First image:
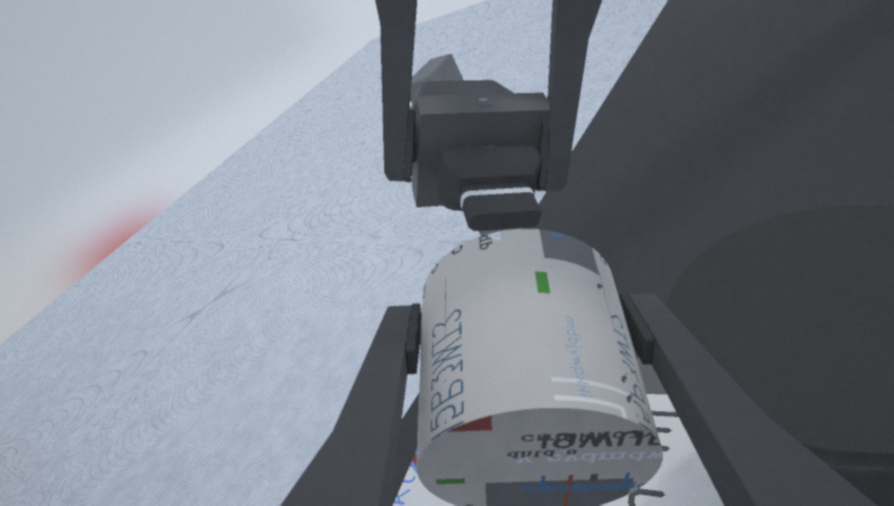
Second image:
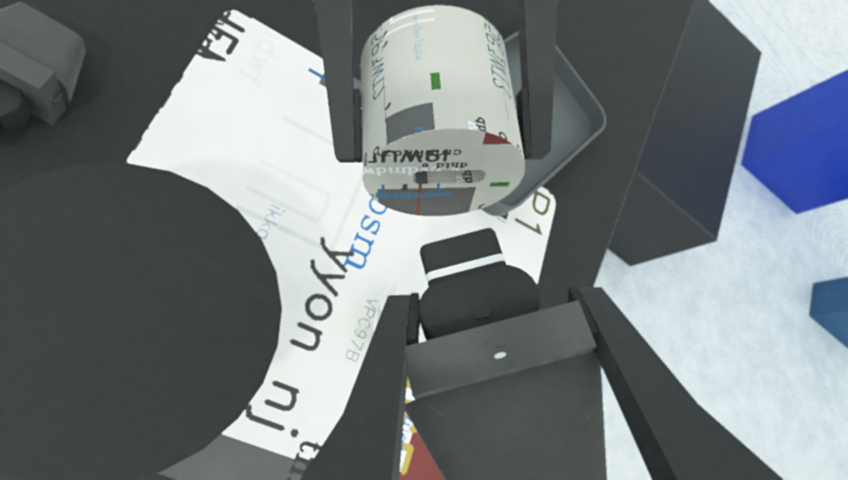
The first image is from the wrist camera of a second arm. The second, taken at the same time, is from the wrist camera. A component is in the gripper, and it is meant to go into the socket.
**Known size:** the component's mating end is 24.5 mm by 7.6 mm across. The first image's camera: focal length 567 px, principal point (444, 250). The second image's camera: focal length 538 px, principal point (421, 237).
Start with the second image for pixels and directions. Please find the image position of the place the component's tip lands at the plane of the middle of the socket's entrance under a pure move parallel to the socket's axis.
(449, 167)
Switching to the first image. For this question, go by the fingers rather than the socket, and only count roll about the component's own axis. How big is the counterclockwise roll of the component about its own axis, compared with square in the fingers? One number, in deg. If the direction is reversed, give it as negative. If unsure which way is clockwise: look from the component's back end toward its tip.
1
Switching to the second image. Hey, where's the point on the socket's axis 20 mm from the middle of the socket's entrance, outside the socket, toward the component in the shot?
(454, 228)
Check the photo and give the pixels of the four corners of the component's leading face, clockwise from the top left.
(419, 245), (492, 226), (492, 236), (421, 254)
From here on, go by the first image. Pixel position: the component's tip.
(505, 221)
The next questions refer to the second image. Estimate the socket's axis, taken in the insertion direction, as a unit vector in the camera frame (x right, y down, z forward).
[-0.06, -0.90, 0.43]
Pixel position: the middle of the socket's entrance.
(449, 177)
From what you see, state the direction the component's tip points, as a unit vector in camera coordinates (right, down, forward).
[-0.24, -0.88, 0.42]
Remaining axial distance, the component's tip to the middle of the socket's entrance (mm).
27 mm
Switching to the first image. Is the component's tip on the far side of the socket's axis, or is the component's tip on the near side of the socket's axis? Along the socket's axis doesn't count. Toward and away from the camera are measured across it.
near side
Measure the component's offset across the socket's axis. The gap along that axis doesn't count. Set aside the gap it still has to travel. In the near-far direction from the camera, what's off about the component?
It's too near the camera.
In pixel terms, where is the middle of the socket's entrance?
(511, 296)
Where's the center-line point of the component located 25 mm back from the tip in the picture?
(487, 174)
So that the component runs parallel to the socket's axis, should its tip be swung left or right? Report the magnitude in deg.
left, 10°
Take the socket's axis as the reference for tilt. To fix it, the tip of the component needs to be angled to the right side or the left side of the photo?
It needs to be angled to the left side.
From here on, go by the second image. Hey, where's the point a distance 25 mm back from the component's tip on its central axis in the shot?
(479, 315)
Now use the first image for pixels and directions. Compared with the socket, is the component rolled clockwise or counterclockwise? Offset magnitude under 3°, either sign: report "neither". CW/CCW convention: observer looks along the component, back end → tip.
counterclockwise
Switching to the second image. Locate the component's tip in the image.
(456, 240)
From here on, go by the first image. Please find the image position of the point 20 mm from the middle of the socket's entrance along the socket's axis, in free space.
(505, 248)
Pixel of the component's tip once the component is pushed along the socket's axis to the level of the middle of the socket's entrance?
(513, 283)
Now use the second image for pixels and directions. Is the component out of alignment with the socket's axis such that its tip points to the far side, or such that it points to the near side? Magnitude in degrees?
near side, 1°
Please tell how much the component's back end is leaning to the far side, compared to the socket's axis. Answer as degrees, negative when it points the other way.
1
